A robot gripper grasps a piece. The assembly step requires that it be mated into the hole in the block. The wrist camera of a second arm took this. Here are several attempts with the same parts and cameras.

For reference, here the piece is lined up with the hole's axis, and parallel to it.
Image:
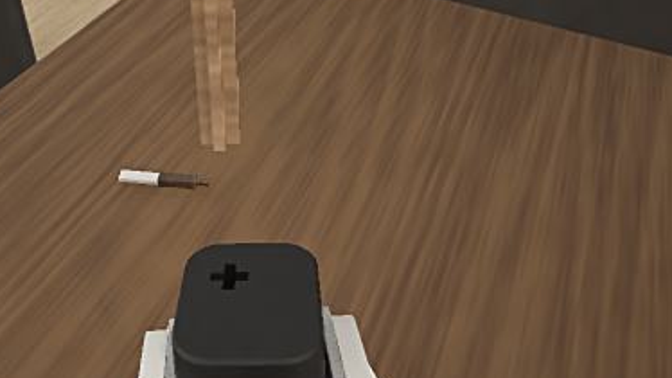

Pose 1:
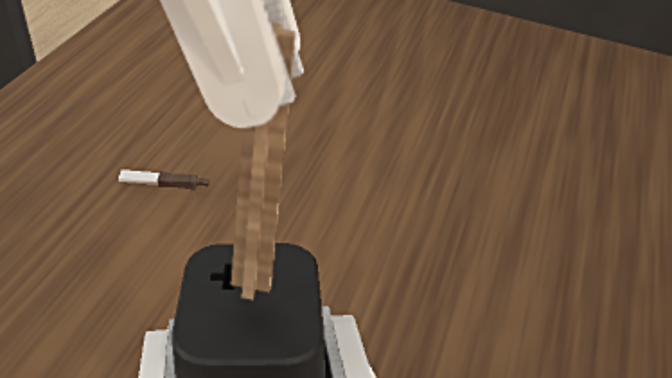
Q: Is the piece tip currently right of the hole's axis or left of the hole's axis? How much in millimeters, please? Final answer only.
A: right, 4.1 mm

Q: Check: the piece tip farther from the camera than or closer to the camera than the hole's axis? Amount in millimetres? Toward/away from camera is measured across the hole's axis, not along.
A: closer, 7.8 mm

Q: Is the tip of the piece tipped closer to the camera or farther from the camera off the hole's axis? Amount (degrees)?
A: farther, 3.1 degrees
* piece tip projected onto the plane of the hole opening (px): [251, 303]

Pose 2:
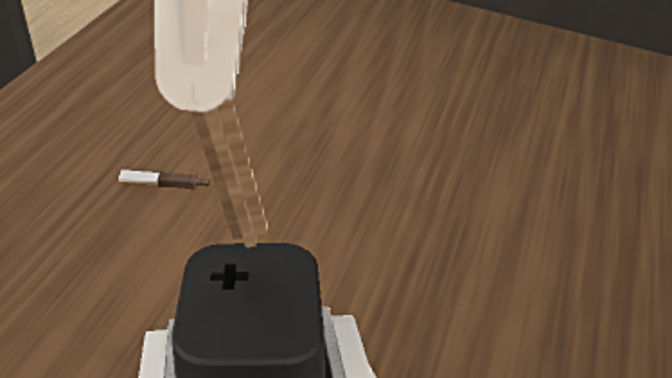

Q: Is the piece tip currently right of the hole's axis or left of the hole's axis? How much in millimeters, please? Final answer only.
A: right, 4.8 mm

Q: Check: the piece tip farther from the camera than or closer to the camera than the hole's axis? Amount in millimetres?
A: farther, 3.8 mm

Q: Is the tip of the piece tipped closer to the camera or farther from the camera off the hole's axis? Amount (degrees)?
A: farther, 14.0 degrees
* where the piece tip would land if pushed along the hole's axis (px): [252, 262]

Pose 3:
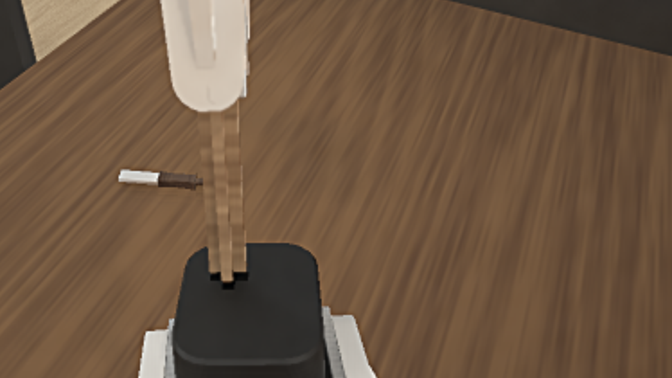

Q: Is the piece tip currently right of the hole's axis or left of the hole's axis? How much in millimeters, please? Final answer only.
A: left, 0.1 mm

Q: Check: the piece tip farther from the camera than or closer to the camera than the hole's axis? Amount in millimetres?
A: 0.0 mm

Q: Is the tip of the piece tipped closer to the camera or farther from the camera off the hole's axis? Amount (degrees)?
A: 0.0 degrees
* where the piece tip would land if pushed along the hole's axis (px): [228, 276]

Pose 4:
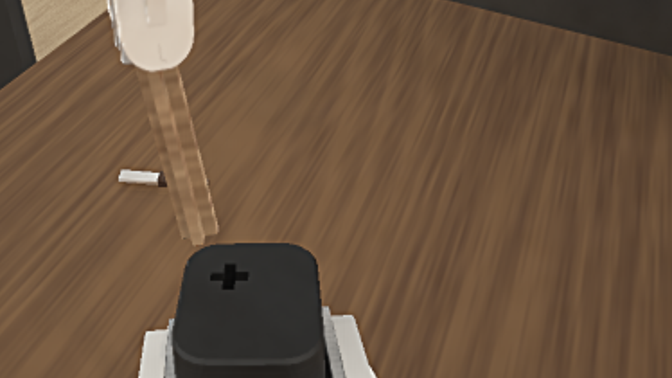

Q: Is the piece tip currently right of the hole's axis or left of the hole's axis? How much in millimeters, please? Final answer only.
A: left, 5.1 mm

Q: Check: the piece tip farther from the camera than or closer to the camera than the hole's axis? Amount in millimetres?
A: farther, 2.3 mm
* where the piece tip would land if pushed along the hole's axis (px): [203, 271]

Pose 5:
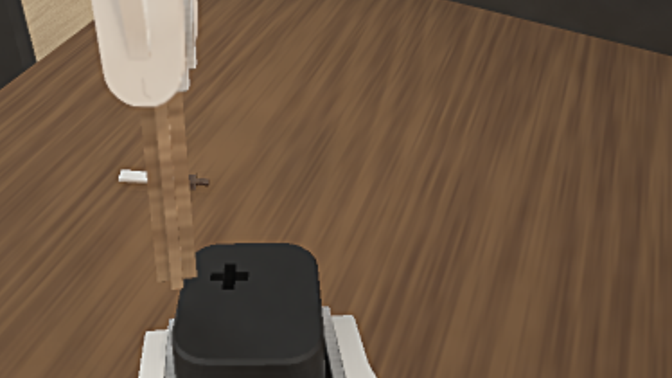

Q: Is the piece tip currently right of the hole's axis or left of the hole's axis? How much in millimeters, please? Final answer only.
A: left, 10.0 mm

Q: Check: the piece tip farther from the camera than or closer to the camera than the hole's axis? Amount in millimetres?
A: closer, 6.2 mm

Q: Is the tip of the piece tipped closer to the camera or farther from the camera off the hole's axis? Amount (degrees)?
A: 0.0 degrees
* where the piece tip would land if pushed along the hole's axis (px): [179, 304]

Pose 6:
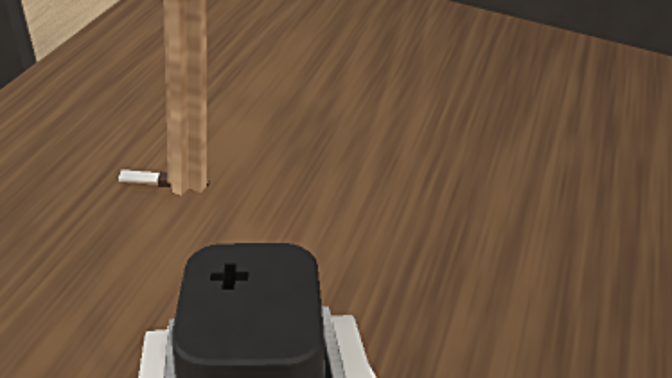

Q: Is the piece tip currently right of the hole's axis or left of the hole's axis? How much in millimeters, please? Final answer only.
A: left, 6.9 mm

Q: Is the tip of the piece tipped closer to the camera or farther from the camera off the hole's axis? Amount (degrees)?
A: farther, 0.6 degrees
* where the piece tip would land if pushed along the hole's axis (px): [194, 279]

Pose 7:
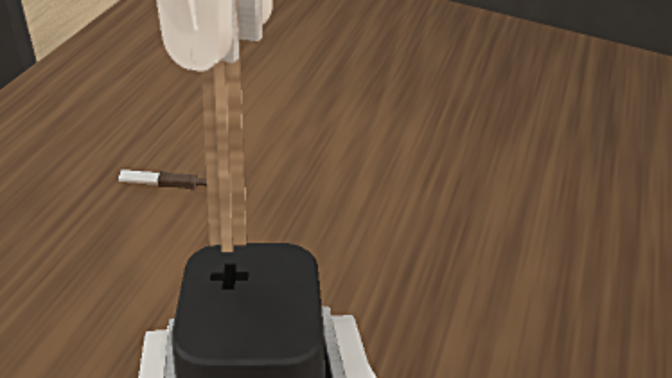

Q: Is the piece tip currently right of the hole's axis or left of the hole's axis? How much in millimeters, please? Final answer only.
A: right, 0.2 mm

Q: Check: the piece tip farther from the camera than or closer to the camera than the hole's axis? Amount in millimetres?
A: farther, 1.5 mm

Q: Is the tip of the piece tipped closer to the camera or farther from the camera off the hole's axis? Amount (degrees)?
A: closer, 8.1 degrees
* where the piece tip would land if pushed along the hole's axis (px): [230, 271]
